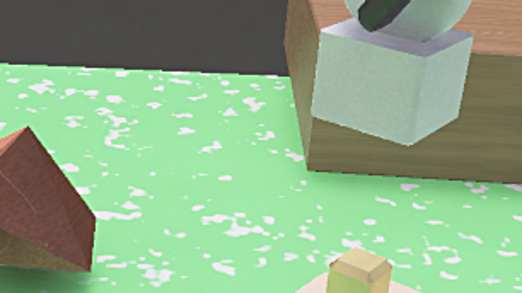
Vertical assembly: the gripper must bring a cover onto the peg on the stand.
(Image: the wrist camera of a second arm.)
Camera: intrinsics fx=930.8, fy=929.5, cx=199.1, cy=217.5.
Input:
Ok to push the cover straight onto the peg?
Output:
Yes. It's lined up and straight, so guide it straight on.
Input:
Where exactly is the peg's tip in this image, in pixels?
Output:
(362, 259)
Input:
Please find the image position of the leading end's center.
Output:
(384, 116)
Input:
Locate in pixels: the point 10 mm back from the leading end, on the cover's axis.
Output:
(393, 62)
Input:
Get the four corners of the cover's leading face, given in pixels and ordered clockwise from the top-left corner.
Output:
(307, 115), (363, 89), (460, 116), (410, 147)
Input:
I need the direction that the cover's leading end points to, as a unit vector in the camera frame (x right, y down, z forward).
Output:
[-0.06, 0.89, 0.46]
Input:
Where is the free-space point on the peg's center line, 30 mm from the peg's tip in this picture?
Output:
(385, 113)
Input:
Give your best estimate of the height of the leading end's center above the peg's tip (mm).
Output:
29
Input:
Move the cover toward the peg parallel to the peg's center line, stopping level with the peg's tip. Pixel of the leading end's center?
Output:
(362, 259)
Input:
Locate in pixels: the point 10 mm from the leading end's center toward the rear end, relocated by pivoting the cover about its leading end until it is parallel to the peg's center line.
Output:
(393, 62)
